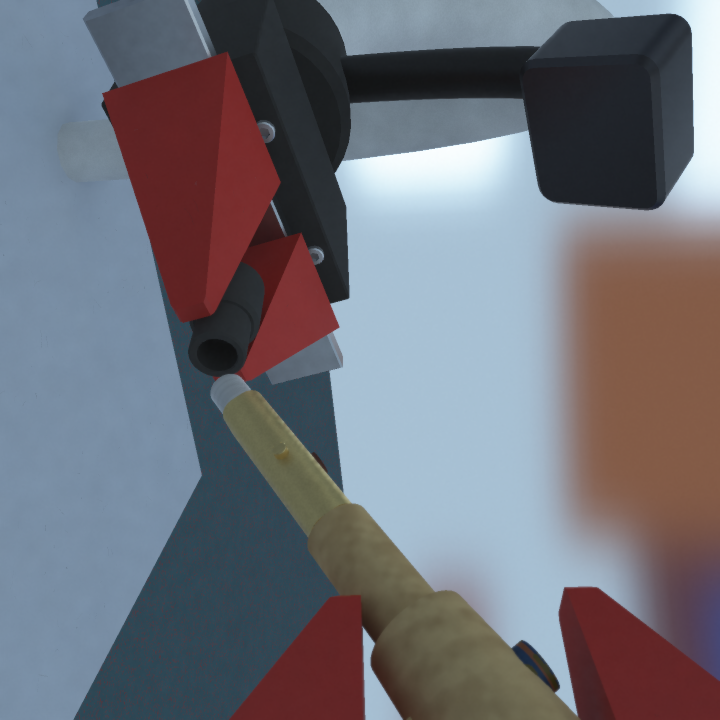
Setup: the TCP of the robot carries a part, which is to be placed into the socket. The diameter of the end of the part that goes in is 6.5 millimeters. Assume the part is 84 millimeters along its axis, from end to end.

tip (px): (226, 388)
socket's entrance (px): (216, 356)
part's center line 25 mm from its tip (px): (290, 471)
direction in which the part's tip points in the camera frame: [-0.53, -0.49, 0.70]
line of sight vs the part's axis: 40 deg
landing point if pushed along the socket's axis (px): (230, 369)

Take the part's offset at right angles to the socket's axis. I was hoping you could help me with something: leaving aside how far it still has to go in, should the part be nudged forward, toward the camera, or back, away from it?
forward

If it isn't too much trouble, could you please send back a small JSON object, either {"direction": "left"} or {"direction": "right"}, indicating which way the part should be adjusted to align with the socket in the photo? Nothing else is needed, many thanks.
{"direction": "left"}

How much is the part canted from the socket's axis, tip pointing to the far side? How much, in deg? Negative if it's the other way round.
12

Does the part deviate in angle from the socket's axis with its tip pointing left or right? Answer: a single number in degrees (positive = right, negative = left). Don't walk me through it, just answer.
-29

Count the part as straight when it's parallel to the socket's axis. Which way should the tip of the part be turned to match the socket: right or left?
Right
